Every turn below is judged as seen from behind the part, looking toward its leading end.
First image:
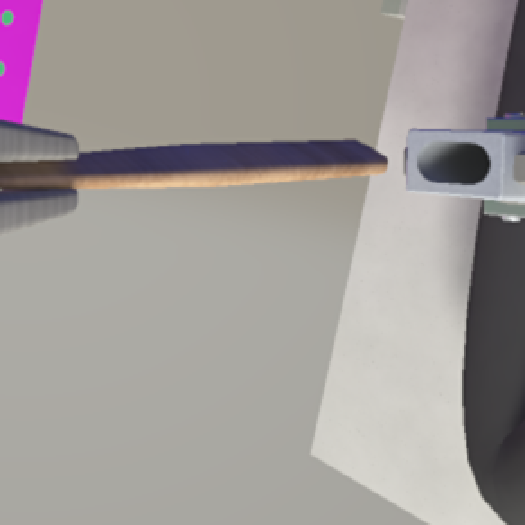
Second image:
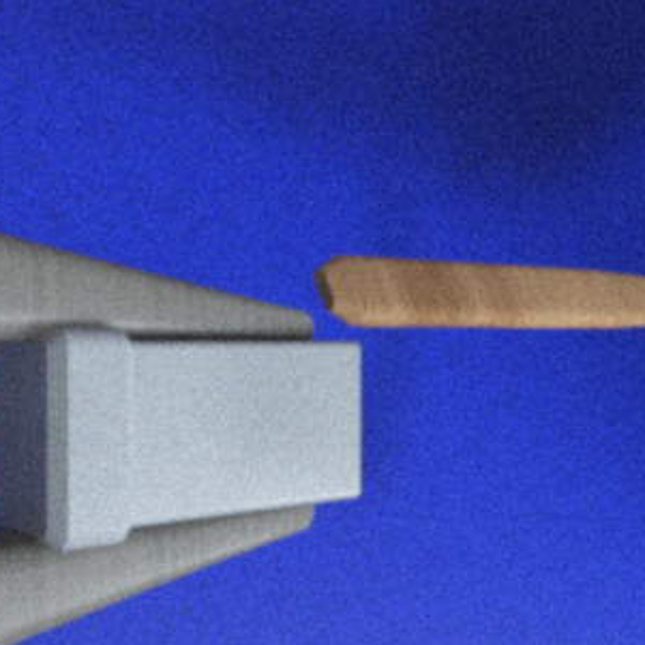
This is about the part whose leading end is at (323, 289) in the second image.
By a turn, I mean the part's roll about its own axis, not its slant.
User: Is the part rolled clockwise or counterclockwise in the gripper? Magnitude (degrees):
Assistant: clockwise, 29°
